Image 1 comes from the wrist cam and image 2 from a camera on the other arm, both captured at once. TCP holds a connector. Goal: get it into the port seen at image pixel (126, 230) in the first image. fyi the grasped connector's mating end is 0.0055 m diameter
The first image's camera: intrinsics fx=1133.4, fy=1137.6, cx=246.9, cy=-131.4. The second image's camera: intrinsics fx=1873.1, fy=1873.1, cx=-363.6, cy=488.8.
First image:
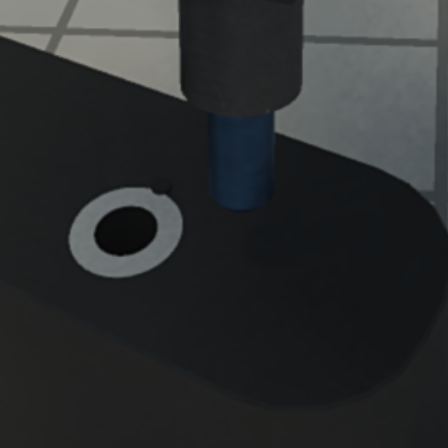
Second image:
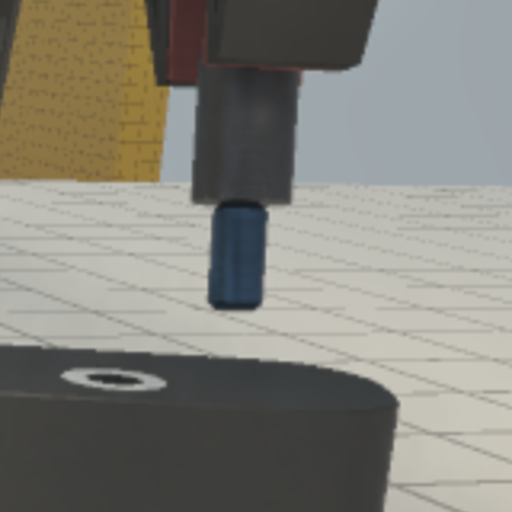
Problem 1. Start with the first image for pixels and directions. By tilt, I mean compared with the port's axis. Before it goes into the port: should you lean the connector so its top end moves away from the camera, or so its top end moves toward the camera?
toward

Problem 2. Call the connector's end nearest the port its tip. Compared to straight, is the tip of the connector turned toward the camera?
Yes

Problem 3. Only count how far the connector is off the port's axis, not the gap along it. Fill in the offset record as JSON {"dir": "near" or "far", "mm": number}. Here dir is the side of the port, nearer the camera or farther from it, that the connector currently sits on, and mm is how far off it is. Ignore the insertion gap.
{"dir": "near", "mm": 5.8}

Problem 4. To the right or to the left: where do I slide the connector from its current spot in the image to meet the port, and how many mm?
To the left, 10.4 mm

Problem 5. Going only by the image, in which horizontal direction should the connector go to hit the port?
Leftward

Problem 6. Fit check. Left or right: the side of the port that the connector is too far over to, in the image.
Right

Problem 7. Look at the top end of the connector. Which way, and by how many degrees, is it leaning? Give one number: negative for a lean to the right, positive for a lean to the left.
-7°

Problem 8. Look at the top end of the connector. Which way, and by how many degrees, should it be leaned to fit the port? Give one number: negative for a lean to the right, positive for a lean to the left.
+7°
